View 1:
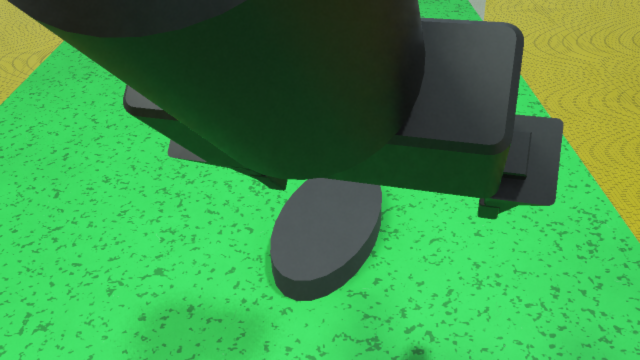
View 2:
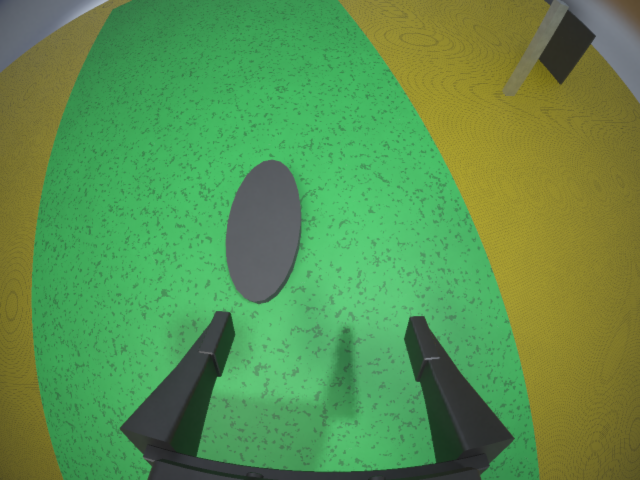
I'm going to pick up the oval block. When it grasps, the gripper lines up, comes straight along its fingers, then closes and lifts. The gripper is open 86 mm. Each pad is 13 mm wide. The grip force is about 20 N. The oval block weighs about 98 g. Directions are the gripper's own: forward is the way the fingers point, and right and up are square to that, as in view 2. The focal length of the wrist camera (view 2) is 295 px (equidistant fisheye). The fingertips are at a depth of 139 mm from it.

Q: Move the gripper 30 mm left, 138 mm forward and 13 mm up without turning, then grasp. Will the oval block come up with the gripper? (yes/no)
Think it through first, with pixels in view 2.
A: Open fingertips: (241, 206) and (338, 207)
Their height above the table: 15 mm
Way in: a finger hits the oval block at (238, 217).
Answer: no

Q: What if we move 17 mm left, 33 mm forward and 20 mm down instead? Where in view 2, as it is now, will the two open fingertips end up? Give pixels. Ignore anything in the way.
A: (225, 311) and (361, 316)

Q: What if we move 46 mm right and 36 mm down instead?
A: (324, 374) and (465, 367)
